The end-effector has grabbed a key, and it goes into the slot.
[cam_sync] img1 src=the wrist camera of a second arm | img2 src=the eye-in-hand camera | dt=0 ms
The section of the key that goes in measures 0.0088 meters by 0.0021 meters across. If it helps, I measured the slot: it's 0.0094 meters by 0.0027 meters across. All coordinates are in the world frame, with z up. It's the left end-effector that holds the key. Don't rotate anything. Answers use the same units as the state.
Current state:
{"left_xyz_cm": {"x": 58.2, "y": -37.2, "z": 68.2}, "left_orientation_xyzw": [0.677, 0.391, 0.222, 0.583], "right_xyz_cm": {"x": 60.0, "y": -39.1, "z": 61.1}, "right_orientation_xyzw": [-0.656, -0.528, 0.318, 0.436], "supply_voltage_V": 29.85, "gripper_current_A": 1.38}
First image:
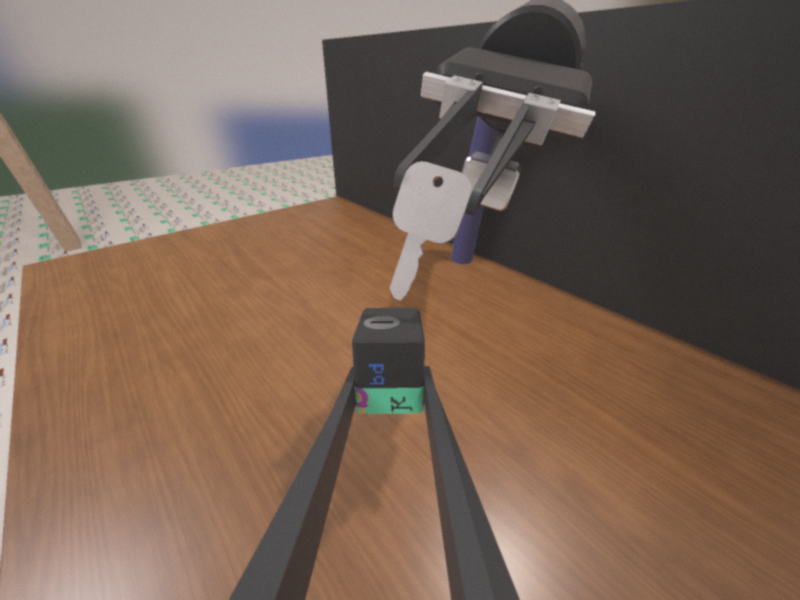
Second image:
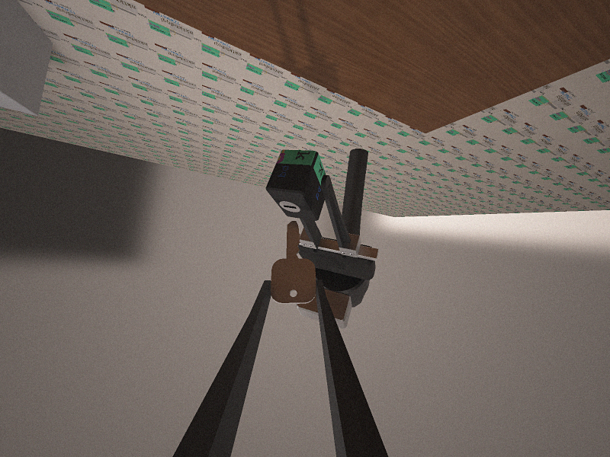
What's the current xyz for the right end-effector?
{"x": 60.0, "y": -39.1, "z": 61.1}
